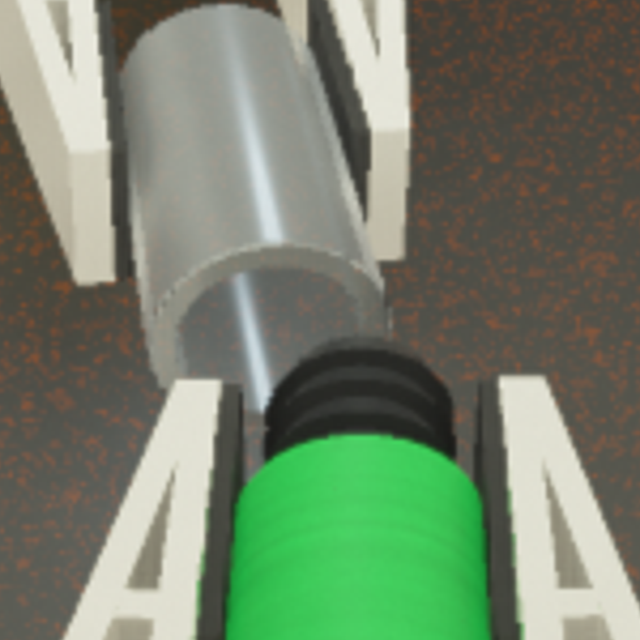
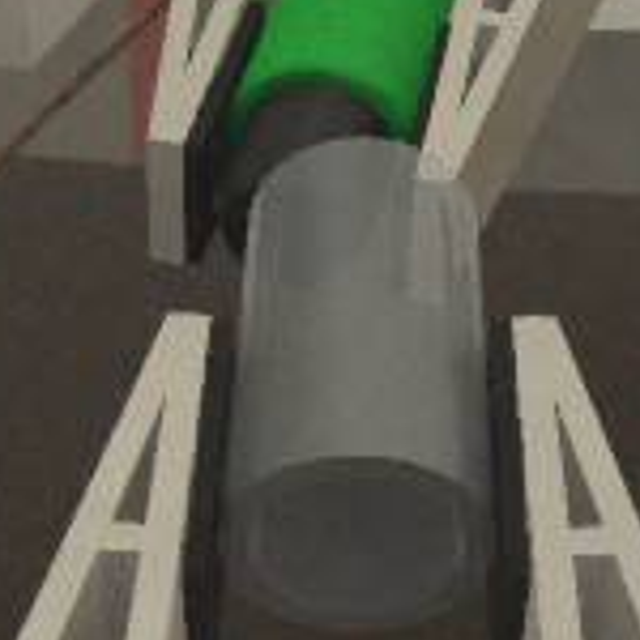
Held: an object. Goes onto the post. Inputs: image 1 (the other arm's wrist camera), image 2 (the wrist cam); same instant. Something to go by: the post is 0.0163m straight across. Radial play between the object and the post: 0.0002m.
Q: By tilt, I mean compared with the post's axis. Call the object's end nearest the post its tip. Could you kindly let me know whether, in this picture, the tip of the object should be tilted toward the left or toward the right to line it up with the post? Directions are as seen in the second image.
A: The tip should be tilted toward the right.
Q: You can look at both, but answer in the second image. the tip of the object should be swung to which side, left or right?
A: right
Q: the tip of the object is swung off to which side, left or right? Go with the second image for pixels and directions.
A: left
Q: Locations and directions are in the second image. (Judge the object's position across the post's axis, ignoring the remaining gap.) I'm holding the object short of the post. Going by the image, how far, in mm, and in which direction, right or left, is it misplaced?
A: 6.7 mm, right
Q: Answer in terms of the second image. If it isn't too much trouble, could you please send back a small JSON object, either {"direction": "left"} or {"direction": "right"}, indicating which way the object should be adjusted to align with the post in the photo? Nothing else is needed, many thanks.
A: {"direction": "left"}
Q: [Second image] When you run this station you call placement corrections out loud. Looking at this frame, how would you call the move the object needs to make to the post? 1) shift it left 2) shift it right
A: 1
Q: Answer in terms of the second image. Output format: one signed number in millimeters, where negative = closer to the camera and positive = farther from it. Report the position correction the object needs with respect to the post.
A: 5.6
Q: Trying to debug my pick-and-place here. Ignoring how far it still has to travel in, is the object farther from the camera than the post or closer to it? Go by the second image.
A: Closer
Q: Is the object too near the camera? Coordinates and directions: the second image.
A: Yes
